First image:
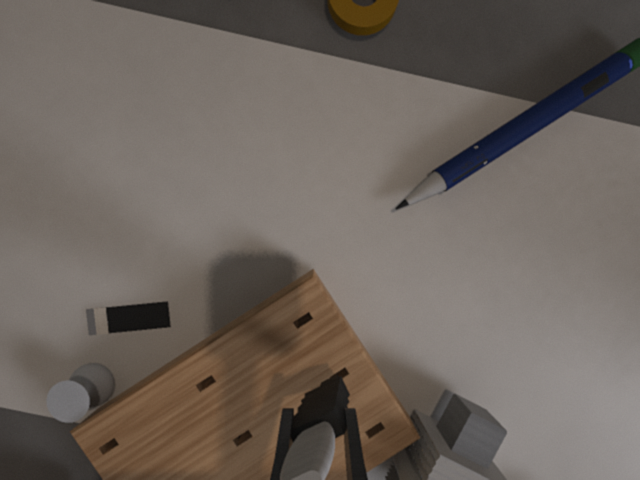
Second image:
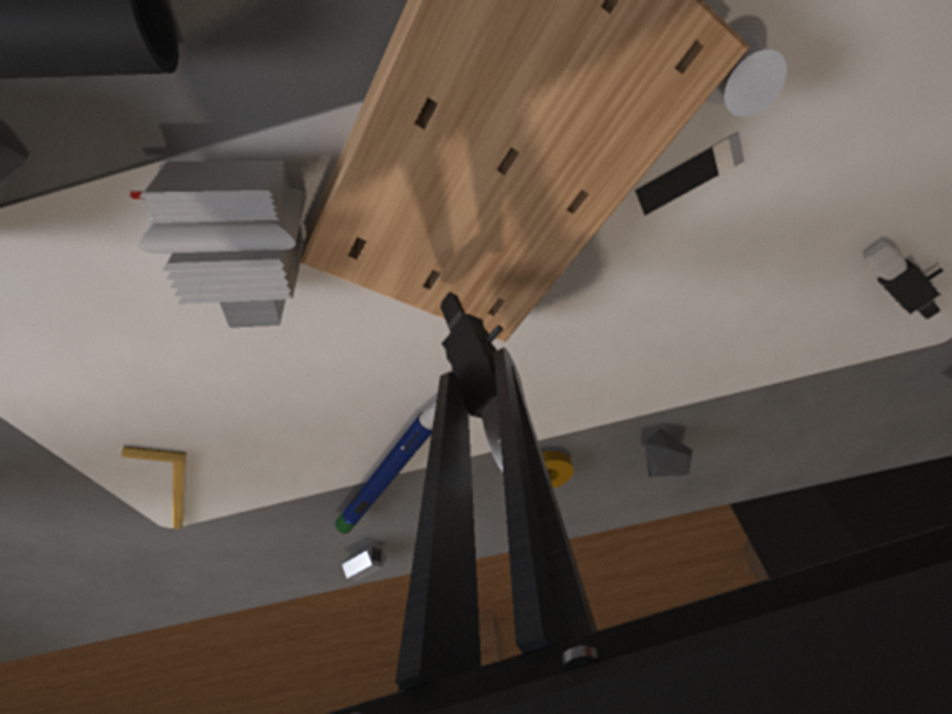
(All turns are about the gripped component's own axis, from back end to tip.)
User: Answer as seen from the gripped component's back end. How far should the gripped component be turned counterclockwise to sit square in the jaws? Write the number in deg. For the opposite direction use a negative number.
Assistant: -26.1
